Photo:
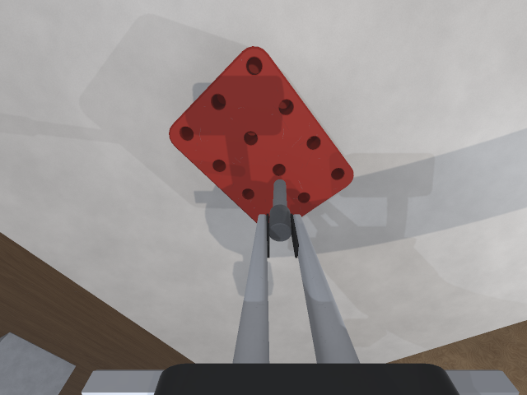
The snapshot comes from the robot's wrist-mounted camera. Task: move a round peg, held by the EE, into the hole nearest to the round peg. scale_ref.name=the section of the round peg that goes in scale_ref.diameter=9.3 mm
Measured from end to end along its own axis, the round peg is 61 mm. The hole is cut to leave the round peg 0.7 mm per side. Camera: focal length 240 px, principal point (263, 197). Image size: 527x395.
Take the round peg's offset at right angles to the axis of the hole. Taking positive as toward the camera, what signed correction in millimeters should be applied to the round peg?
+5 mm
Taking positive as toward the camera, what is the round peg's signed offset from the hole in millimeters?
-5 mm
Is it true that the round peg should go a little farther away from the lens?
No
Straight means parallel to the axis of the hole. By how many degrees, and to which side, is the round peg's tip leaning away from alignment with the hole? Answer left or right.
3.3 degrees, right
